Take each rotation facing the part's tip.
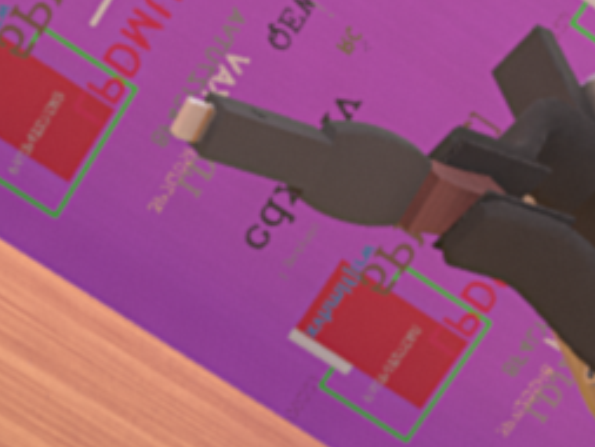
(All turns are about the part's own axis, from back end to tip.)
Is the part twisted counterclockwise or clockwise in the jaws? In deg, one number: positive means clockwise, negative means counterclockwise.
-17

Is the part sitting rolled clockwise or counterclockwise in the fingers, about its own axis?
Counterclockwise

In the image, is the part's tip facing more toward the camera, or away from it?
Toward
